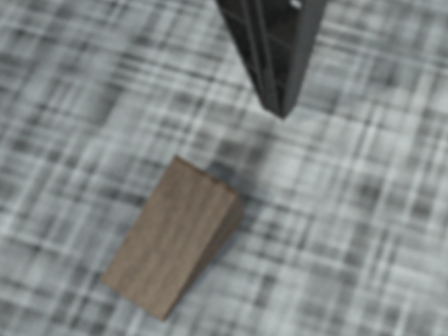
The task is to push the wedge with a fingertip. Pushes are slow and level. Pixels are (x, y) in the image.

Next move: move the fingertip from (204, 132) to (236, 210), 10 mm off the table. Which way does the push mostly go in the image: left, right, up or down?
down

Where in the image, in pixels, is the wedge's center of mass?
(181, 228)

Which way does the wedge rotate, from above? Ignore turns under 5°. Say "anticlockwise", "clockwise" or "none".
clockwise
